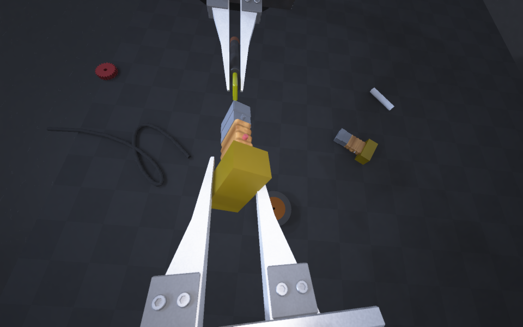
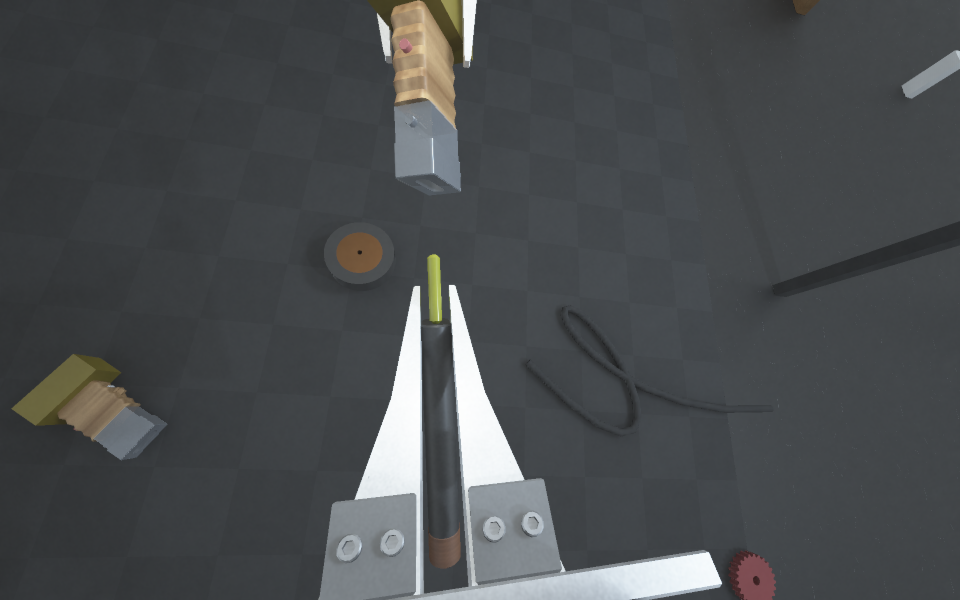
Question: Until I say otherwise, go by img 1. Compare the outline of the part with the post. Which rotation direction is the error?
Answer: Clockwise

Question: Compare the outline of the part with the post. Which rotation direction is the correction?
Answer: Counterclockwise

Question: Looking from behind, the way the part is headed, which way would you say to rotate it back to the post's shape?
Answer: Counterclockwise.

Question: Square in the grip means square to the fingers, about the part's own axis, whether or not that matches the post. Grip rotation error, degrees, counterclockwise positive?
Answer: -24°

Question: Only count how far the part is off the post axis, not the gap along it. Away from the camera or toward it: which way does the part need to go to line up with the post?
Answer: toward

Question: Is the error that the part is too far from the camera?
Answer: Yes
